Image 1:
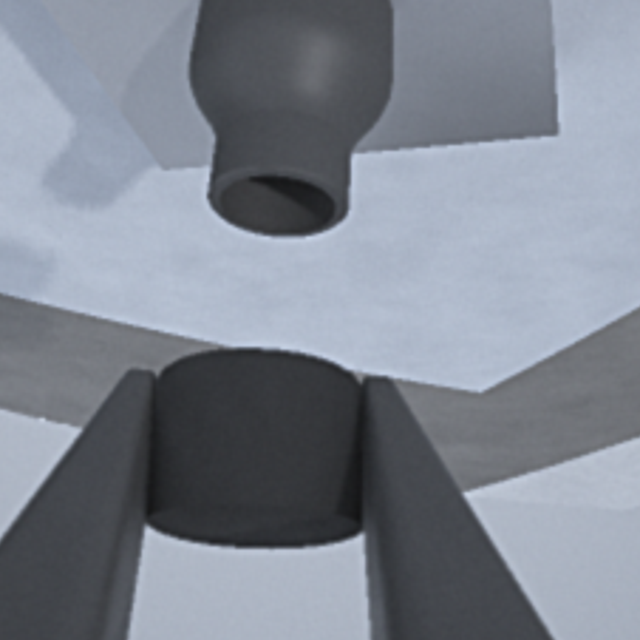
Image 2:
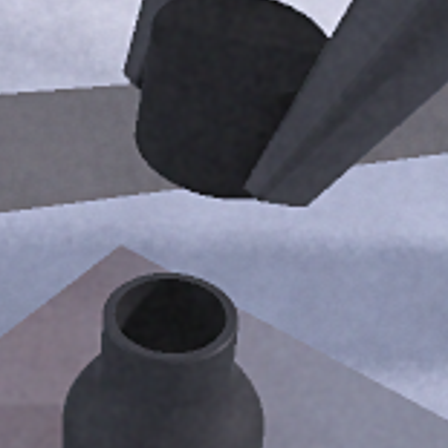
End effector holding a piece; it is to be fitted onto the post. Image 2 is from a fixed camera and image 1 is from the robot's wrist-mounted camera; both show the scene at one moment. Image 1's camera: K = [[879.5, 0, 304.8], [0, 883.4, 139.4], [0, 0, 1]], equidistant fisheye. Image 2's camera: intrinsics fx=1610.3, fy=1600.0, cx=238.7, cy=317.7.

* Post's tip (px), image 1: [277, 206]
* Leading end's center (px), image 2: [221, 145]
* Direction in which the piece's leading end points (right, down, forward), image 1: [0.01, -0.80, 0.61]
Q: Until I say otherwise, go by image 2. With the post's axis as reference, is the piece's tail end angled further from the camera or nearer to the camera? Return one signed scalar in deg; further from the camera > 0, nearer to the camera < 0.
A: 0
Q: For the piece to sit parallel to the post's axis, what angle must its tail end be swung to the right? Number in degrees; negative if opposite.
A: -5
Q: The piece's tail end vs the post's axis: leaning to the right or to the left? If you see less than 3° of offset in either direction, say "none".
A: Right
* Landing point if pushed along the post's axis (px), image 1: [278, 181]
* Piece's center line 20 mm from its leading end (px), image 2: [239, 59]
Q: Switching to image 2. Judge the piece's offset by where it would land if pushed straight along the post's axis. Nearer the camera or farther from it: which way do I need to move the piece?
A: Nearer the camera.
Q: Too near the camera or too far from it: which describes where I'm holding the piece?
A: Too far from it.
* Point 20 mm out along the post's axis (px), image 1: [268, 300]
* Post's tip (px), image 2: [170, 315]
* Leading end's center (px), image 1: [258, 387]
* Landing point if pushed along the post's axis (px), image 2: [208, 299]
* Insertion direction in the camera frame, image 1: [0.07, -0.83, 0.55]
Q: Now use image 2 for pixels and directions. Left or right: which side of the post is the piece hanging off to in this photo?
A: right
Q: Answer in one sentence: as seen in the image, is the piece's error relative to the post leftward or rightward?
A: Its error is rightward.
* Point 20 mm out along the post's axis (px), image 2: [175, 240]
